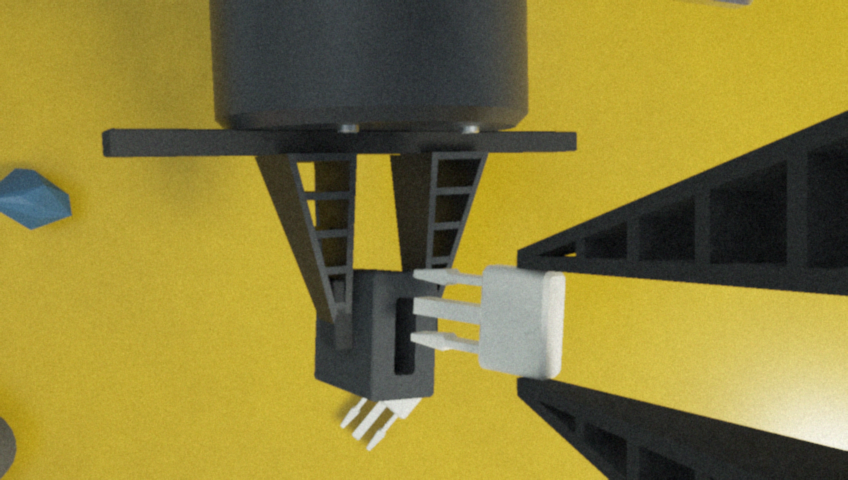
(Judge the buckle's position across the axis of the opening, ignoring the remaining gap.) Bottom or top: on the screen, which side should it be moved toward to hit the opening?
bottom

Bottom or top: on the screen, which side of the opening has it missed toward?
top

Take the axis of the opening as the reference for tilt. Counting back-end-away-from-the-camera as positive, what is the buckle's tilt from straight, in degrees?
19.2 degrees

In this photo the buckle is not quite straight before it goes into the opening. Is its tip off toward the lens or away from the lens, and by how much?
Toward the lens, 19.2°

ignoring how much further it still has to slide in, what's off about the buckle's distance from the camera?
it's too close

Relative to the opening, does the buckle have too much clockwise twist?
No.

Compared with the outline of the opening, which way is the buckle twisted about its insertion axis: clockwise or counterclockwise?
It's twisted counterclockwise.
